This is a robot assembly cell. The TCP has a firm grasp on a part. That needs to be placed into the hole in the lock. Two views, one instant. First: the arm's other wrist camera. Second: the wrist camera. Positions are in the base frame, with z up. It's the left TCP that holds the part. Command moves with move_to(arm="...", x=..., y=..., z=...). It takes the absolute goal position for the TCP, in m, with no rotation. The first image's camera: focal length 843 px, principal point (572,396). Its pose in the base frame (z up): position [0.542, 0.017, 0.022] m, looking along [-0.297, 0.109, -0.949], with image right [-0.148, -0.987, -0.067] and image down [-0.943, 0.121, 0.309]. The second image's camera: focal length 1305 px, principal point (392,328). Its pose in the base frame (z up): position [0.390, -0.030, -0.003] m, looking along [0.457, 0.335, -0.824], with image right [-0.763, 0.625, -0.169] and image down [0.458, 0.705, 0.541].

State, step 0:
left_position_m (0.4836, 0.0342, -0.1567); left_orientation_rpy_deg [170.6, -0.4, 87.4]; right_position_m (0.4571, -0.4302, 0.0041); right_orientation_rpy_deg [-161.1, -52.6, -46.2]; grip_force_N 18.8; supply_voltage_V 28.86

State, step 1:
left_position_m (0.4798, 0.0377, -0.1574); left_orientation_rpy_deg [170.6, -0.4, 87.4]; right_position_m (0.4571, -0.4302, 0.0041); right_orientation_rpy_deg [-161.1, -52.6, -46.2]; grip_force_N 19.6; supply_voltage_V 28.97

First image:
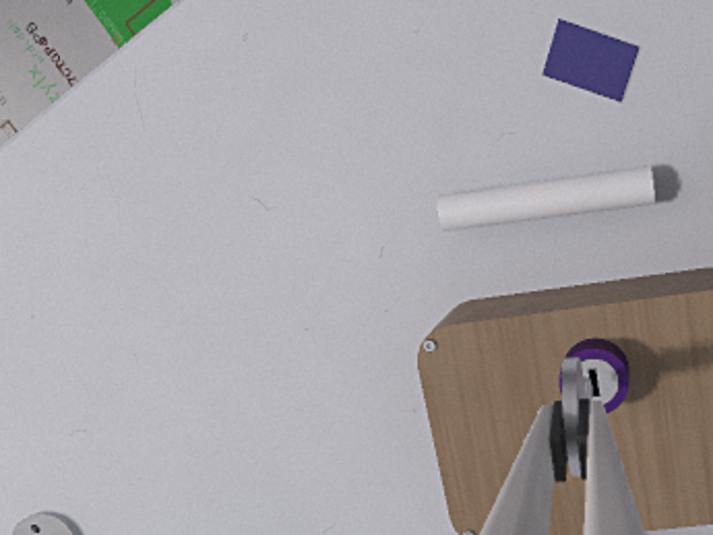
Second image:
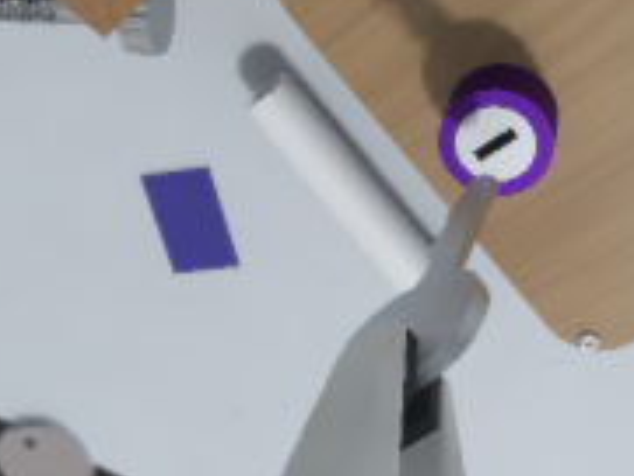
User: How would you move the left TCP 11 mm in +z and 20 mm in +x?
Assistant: move_to(arm="left", x=0.4998, y=0.0377, z=-0.1464)
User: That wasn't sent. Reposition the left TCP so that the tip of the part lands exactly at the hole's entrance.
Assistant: move_to(arm="left", x=0.4771, y=0.0367, z=-0.1676)
